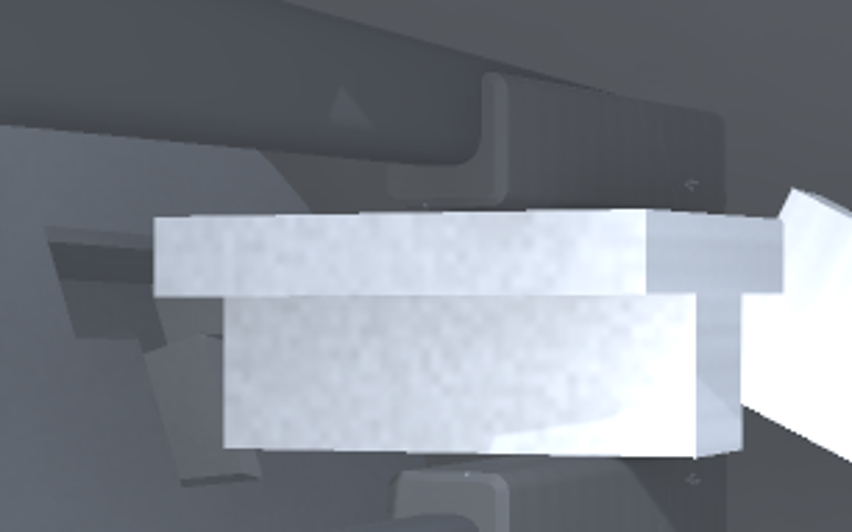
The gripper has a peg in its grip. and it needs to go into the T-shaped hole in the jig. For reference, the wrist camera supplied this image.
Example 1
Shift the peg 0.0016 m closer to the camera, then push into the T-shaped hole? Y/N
No. Tilt the peg's rear end 15.8° up in the image and 13.5° farther from the camera, pivoting on its tip. Then make that move, and guide it straight in.

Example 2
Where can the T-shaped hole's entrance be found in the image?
(187, 358)

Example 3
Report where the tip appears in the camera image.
(256, 333)

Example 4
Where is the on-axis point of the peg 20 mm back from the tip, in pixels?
(506, 333)

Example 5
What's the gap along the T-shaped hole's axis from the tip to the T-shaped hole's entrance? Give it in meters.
0.0041 m

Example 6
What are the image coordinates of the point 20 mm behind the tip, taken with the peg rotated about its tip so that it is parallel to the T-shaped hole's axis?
(521, 240)

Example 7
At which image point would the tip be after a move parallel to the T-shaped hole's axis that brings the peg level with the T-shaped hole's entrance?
(202, 352)
